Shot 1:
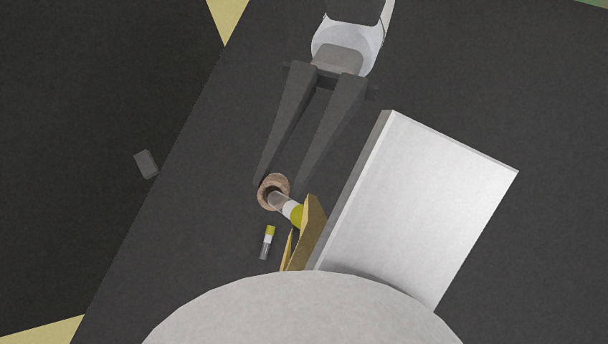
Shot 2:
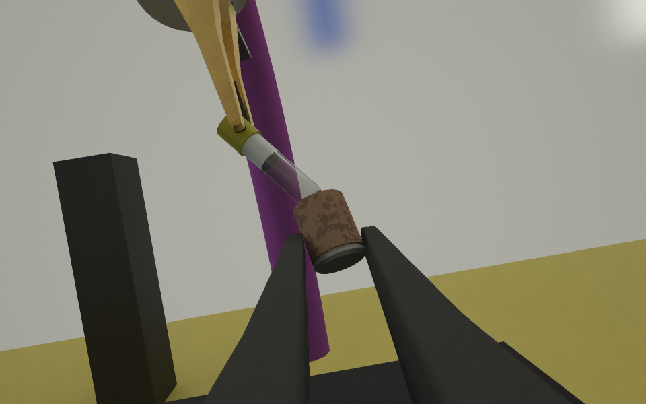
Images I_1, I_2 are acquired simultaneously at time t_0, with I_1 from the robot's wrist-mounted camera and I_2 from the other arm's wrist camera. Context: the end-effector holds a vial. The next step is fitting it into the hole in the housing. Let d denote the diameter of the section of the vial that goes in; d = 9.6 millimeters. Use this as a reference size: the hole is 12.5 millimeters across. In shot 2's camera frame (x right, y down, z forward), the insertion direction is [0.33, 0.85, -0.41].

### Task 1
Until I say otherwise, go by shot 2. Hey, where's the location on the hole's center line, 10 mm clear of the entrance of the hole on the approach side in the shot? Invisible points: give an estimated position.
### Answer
(309, 180)
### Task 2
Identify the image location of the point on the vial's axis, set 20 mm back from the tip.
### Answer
(274, 164)
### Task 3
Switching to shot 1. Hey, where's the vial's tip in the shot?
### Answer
(274, 198)
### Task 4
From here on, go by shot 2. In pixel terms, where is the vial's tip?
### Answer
(313, 198)
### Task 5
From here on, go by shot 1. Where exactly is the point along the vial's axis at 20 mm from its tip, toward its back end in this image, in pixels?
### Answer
(288, 207)
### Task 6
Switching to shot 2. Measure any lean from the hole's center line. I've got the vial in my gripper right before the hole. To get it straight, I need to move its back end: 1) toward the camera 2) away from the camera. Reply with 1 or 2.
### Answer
2
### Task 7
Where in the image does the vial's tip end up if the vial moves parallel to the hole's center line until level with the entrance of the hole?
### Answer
(315, 204)
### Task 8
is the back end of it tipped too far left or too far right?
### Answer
left
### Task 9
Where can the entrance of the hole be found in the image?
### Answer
(318, 203)
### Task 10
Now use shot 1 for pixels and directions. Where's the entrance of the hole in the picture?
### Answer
(272, 196)
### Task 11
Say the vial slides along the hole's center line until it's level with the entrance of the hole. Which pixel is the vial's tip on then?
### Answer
(274, 196)
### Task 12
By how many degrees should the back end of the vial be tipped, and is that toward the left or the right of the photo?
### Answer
28°, toward the left.
